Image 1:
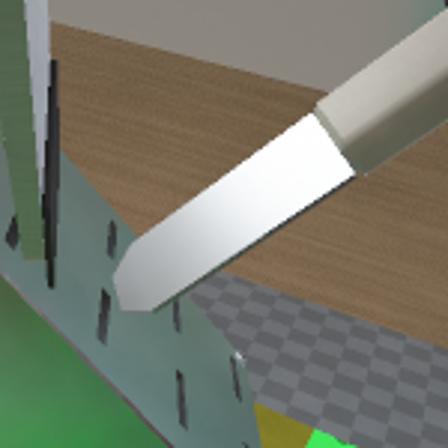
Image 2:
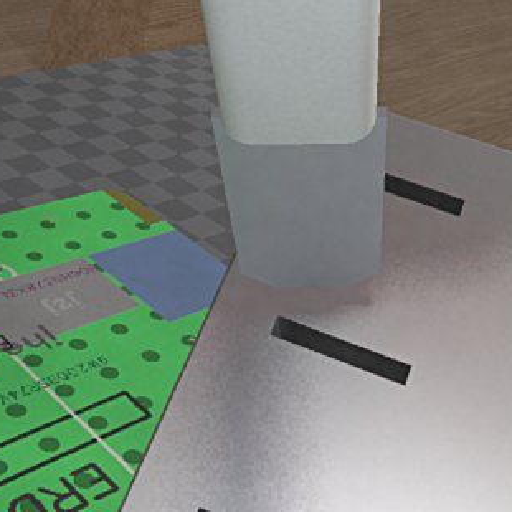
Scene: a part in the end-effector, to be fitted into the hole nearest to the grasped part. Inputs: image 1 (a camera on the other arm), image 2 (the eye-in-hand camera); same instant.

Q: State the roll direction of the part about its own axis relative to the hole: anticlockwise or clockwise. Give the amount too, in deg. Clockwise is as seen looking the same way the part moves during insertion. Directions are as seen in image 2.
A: Anticlockwise, 21°
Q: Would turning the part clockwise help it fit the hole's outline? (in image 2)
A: Yes.
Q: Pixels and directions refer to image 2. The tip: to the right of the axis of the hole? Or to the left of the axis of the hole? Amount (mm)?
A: Left, 4.7 mm
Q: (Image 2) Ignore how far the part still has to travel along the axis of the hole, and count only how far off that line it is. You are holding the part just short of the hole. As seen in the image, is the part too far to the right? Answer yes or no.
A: No
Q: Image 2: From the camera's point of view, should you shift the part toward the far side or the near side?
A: The near side
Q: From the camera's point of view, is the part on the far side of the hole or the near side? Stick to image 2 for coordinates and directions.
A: The far side
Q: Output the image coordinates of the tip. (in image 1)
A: [117, 294]
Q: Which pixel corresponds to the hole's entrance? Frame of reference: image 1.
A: [104, 315]
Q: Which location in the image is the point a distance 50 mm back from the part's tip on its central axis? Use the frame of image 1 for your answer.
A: [286, 176]
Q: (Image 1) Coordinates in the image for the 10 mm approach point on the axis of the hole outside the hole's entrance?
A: [133, 295]
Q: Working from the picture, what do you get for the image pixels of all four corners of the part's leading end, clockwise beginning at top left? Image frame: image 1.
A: [112, 277], [114, 278], [123, 312], [121, 311]
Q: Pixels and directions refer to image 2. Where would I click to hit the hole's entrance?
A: [340, 350]
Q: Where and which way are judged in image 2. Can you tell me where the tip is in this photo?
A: [311, 285]
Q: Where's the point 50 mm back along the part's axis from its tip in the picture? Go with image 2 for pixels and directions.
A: [302, 154]
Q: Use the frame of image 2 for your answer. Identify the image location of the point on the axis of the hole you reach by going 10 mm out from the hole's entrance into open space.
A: [339, 330]
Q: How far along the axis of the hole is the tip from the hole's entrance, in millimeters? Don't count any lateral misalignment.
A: 9.9 mm
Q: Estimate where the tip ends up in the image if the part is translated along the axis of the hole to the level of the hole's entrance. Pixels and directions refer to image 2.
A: [312, 305]
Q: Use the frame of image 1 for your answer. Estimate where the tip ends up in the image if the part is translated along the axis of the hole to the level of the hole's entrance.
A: [88, 315]
